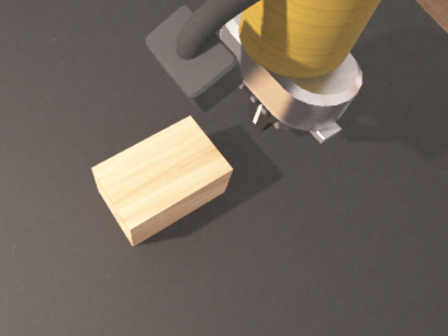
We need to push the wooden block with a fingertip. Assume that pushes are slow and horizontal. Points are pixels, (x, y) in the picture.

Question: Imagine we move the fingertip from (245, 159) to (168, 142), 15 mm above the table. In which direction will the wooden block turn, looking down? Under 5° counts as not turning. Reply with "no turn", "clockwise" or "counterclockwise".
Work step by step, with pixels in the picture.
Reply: In the picture, it goes mostly left.
The center of mass is at (161, 180).
The push's line passes above the center of mass.
Pushing left, above the center of mass, turns it counterclockwise.
Answer: counterclockwise
